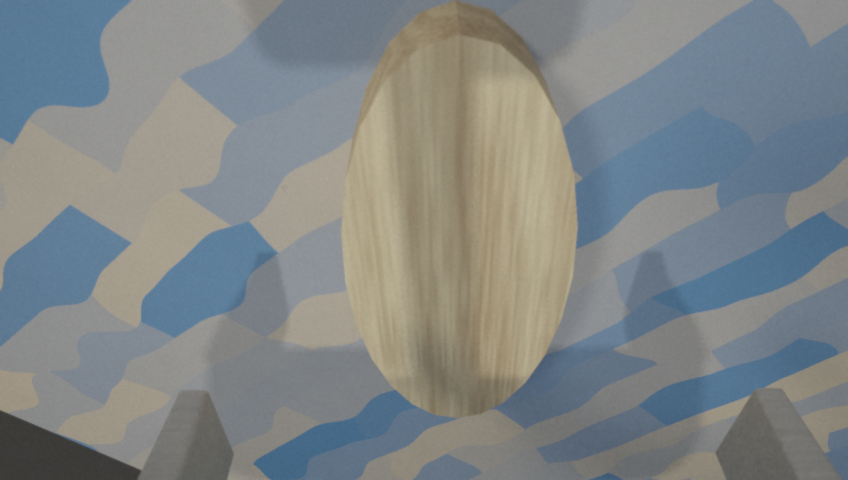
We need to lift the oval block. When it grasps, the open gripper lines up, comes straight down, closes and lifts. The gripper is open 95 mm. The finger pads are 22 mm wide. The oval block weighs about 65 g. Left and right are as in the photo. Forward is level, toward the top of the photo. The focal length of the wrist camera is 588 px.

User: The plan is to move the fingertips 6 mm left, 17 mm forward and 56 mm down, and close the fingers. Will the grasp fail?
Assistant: No
